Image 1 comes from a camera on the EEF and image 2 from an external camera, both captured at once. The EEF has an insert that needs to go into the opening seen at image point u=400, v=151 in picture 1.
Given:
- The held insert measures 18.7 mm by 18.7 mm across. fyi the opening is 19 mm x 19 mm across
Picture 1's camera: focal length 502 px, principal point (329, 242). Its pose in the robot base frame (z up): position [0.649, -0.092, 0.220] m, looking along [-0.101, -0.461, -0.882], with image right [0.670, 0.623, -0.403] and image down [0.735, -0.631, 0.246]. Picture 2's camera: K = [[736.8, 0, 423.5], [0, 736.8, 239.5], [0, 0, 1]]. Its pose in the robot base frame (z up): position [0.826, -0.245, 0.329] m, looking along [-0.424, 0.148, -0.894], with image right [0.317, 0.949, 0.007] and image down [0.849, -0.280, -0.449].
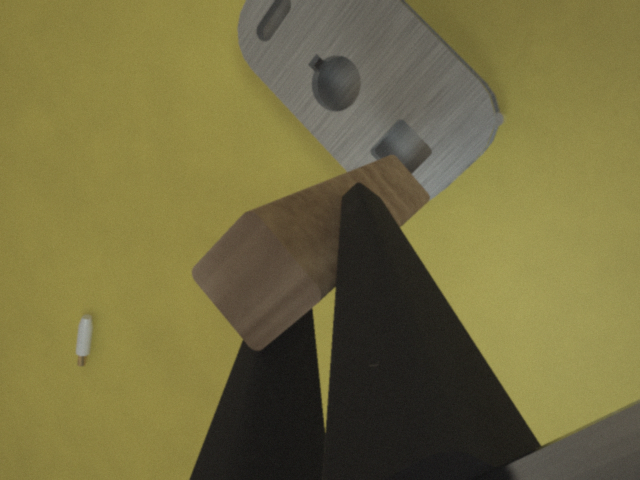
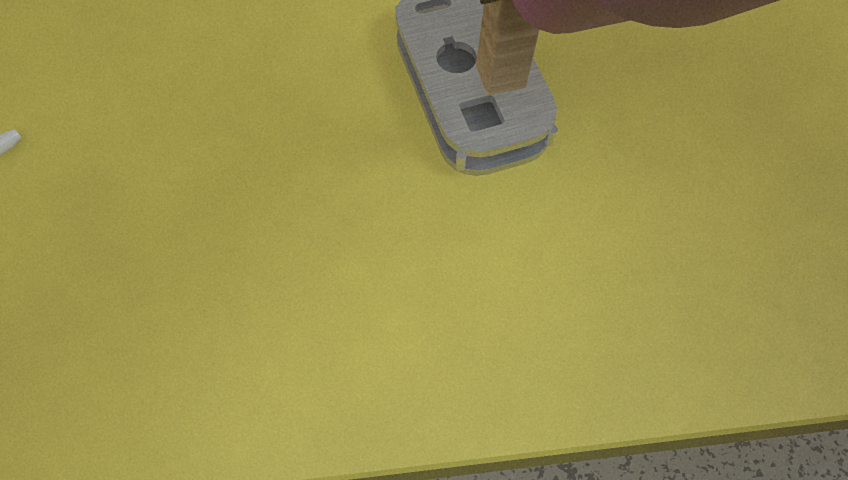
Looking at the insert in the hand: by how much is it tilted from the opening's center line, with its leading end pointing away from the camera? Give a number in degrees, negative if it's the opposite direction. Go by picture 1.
1
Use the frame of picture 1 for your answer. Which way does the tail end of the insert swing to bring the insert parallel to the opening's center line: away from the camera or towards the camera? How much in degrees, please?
Away, 1 degree
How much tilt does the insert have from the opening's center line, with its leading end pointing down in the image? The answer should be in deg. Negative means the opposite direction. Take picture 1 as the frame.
-1
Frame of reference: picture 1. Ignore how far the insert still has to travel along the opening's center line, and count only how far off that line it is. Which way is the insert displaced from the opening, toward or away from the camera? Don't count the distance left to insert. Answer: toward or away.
toward
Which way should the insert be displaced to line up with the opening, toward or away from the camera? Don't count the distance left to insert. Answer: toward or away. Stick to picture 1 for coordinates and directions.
away
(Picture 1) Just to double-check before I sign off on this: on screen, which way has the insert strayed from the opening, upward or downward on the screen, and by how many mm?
Downward, 13 mm
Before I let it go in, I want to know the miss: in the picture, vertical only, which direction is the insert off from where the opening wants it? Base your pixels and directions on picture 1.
Down
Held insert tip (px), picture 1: (390, 194)
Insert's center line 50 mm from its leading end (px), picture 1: (330, 233)
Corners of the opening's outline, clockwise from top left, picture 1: (400, 117), (434, 151), (400, 185), (368, 151)
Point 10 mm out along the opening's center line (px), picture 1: (393, 153)
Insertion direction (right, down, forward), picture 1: [0.40, -0.25, 0.88]
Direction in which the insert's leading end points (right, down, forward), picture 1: [0.38, -0.26, 0.89]
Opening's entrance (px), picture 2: (481, 113)
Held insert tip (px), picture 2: (501, 75)
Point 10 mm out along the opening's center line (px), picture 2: (483, 101)
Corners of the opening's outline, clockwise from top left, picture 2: (457, 103), (492, 94), (505, 122), (470, 132)
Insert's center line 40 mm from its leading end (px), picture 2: (512, 11)
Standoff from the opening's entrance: 46 mm
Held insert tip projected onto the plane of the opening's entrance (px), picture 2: (491, 134)
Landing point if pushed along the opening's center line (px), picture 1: (424, 175)
